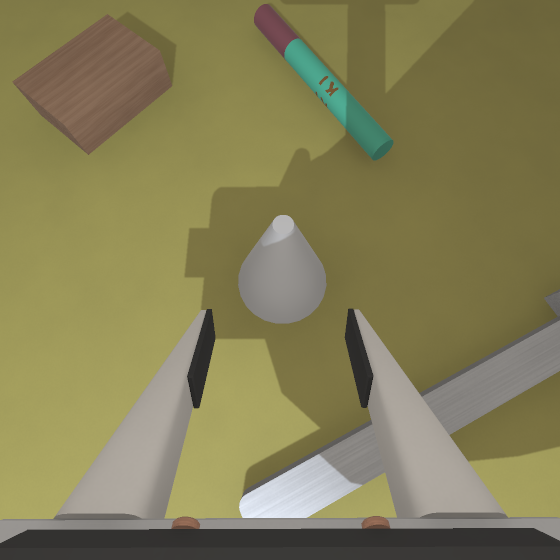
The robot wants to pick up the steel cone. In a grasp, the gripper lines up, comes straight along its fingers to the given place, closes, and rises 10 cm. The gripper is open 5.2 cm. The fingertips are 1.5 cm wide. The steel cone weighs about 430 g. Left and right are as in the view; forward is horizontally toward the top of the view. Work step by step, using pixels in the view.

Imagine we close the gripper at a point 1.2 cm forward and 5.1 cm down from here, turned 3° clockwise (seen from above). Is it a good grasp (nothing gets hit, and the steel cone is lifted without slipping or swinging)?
Open fingertips: (233, 318) and (328, 322)
Their height above the table: 0.3 cm
Way in: a finger hits the table at (330, 335).
Answer: No
